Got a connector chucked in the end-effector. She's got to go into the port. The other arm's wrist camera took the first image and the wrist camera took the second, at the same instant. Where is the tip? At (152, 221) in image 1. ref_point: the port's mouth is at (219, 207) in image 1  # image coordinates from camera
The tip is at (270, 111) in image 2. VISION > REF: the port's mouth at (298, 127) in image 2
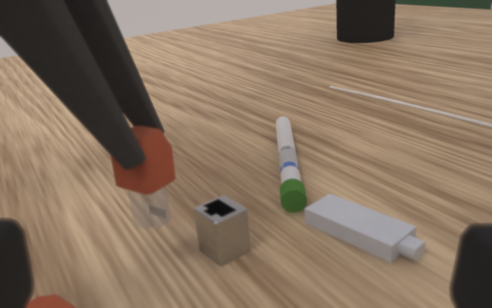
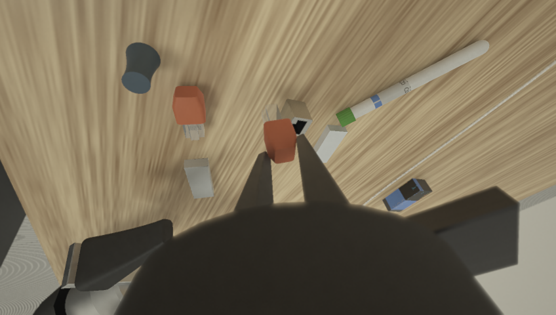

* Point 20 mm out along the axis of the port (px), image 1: (214, 157)
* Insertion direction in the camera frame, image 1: [0.08, 0.91, 0.41]
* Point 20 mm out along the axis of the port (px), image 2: (307, 151)
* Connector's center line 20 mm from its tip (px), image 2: (278, 136)
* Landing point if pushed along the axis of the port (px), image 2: (270, 111)
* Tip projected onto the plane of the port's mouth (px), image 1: (152, 222)
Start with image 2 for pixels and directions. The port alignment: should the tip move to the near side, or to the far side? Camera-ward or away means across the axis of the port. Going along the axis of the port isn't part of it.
Far side
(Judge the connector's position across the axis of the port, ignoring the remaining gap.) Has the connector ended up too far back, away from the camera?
No
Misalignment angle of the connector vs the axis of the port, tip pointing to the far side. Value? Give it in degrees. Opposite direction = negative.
-1
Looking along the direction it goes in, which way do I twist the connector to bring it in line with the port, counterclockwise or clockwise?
Twist it 20° clockwise.
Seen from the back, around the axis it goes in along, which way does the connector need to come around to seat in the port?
Clockwise
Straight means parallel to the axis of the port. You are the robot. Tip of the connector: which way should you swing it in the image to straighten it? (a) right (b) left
a
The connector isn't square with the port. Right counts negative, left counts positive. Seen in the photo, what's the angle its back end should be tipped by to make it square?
2°
